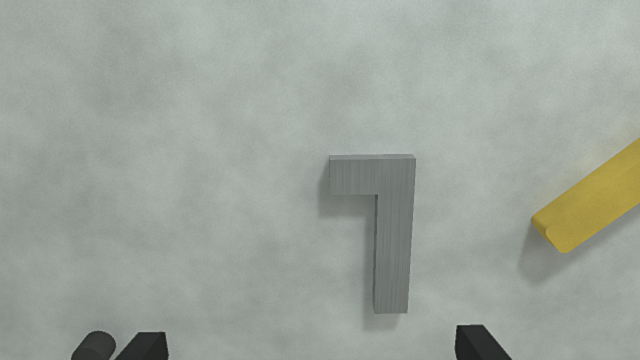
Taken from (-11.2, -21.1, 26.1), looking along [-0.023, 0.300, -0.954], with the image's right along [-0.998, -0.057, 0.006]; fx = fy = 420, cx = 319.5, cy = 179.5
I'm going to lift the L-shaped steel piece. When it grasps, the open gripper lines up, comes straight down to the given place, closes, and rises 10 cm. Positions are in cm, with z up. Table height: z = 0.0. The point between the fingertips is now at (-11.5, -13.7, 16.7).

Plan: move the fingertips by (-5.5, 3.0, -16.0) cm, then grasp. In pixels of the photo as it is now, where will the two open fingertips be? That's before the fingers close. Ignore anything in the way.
(338, 221) and (455, 218)

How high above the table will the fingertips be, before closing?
0.7 cm

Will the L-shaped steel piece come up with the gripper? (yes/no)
yes

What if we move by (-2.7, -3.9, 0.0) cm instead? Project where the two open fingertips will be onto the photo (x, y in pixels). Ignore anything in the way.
(269, 211) and (590, 204)
